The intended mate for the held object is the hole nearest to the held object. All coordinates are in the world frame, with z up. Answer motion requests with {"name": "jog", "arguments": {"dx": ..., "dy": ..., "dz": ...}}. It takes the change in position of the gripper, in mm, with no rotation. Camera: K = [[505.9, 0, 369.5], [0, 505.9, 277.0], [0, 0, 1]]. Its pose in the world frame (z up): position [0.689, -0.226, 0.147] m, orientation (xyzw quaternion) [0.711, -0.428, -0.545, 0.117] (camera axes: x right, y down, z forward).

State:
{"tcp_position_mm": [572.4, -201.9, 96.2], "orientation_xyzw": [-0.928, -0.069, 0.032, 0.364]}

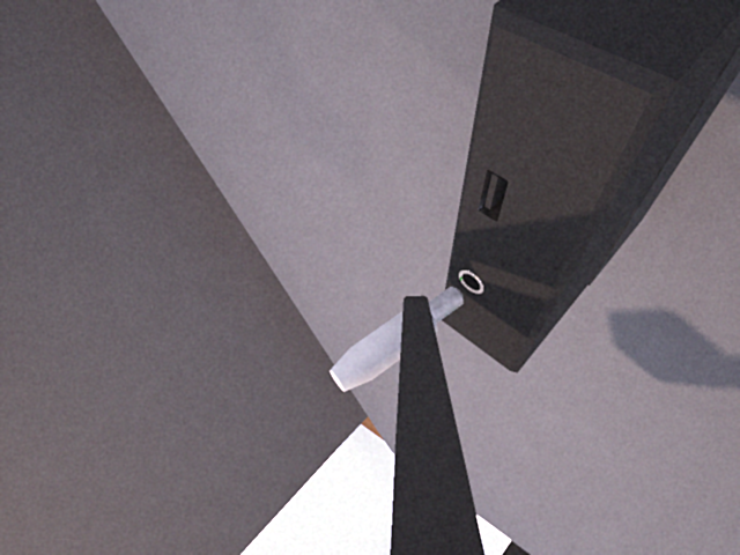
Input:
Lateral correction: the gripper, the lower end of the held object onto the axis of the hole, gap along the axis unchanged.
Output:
{"name": "jog", "arguments": {"dx": 2.4, "dy": -0.7, "dz": 0.0}}
